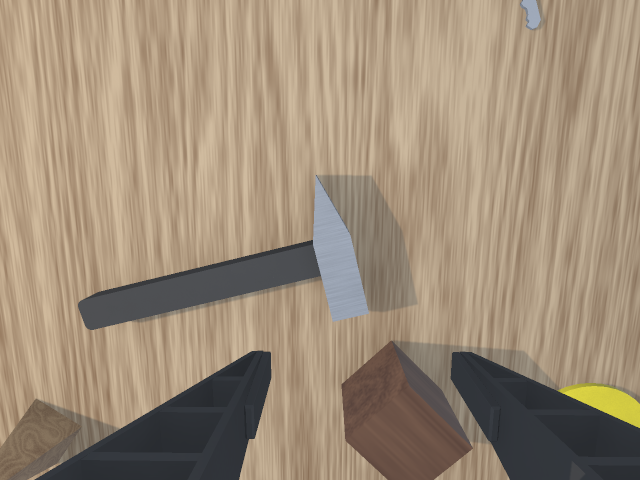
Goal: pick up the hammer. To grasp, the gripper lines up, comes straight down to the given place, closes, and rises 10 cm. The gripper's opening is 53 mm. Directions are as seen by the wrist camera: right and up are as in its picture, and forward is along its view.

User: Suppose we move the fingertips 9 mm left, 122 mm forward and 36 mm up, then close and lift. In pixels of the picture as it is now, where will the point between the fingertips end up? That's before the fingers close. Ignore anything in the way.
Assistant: (325, 241)

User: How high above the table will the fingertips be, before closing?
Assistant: 12 mm

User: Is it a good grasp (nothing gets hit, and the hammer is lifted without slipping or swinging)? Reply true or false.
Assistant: true
